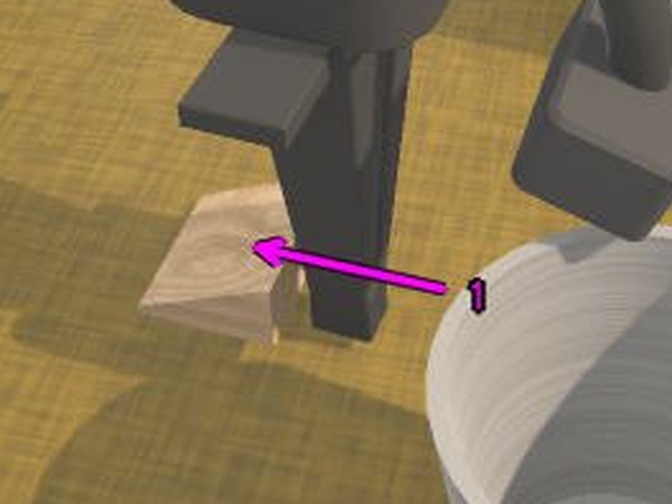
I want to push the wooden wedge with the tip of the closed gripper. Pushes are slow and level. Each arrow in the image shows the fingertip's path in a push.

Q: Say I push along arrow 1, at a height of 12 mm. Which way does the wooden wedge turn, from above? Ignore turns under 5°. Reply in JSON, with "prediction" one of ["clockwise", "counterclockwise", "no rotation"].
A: {"prediction": "no rotation"}
